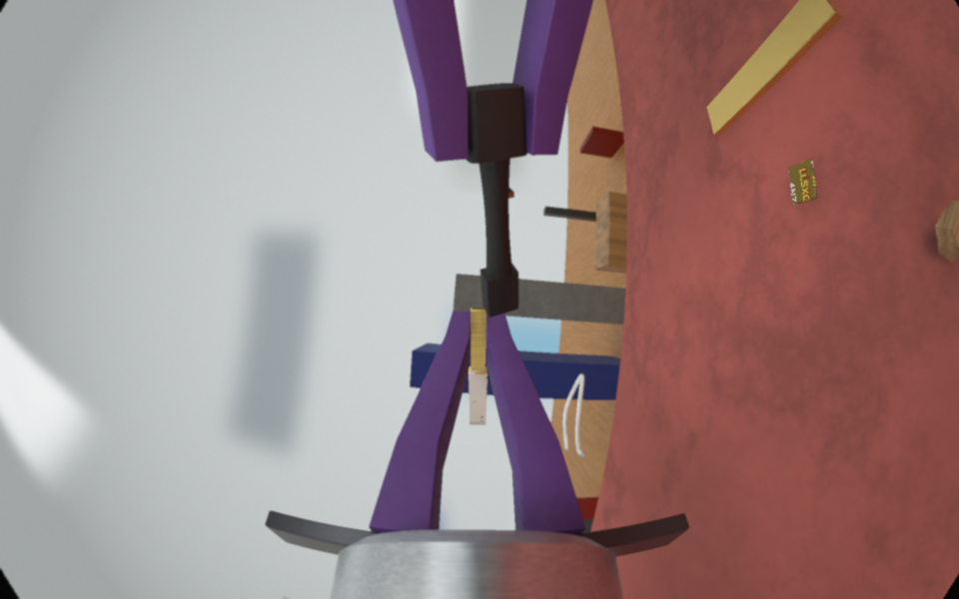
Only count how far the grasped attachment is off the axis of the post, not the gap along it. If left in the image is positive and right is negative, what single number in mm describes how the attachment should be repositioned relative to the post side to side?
+9.6 mm
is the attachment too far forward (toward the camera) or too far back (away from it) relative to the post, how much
too far forward, 14.0 mm
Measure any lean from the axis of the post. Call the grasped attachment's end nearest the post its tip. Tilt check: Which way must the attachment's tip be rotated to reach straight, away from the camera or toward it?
The tip must be rotated 5.8° toward the camera.
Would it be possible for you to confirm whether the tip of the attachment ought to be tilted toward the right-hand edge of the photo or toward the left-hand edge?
It ought to be tilted toward the left-hand edge.
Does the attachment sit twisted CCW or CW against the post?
It sits twisted 19.2° CCW.
